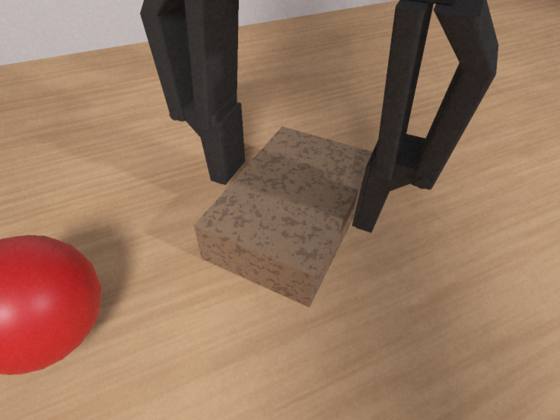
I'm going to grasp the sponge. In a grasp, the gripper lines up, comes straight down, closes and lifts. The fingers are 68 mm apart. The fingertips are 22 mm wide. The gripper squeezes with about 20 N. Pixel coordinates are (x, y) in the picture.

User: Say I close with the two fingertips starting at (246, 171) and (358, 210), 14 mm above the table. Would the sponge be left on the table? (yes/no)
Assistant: no
